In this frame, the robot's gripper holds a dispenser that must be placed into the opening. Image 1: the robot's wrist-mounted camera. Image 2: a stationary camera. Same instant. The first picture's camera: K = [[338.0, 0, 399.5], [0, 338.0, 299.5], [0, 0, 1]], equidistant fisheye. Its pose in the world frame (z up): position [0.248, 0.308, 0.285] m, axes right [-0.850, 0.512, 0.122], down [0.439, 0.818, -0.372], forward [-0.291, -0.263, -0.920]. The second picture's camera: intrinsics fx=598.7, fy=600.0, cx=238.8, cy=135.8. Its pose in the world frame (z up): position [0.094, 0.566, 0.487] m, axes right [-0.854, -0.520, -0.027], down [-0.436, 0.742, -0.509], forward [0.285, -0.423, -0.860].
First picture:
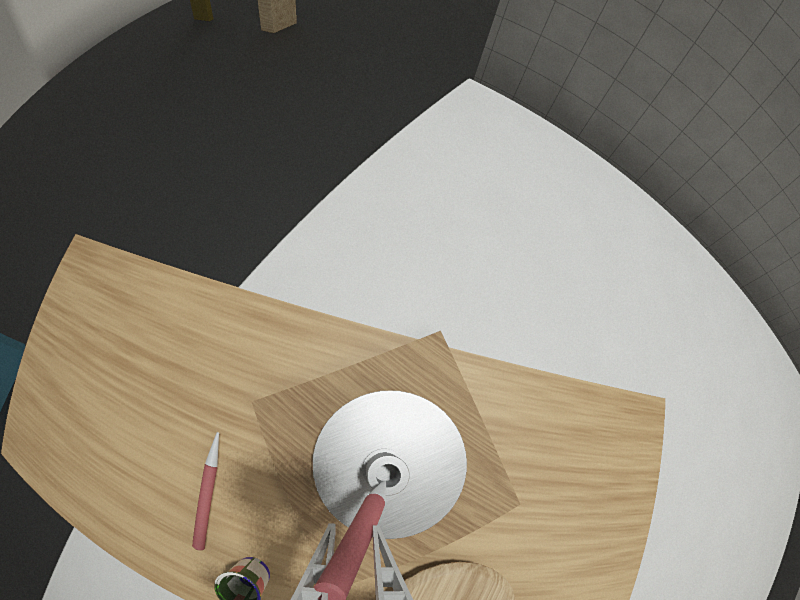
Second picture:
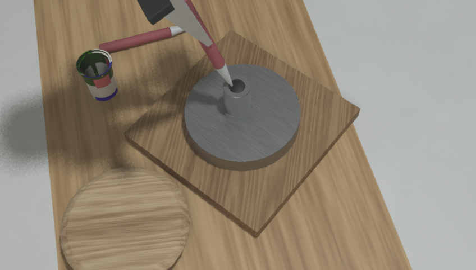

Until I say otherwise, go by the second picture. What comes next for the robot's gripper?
Swing the dispenser's rear end 19 degrees right and 7 degrees closer to the camera, pivoting on its tip. Move the dispenser 4.0 mm right. Then push it straight in.
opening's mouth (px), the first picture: [388, 475]
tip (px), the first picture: [384, 481]
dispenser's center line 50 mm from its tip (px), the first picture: [362, 528]
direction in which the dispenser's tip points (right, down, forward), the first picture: [0.12, 0.14, 0.98]
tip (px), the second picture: [231, 85]
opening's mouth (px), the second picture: [236, 86]
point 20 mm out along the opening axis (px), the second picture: [236, 70]
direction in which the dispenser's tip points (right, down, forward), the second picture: [0.35, 0.56, 0.75]
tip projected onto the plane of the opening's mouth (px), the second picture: [231, 85]
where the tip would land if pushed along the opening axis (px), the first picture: [384, 481]
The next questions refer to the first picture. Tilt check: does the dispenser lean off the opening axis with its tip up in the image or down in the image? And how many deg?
up, 14 degrees
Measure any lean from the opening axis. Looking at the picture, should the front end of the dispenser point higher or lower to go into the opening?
lower
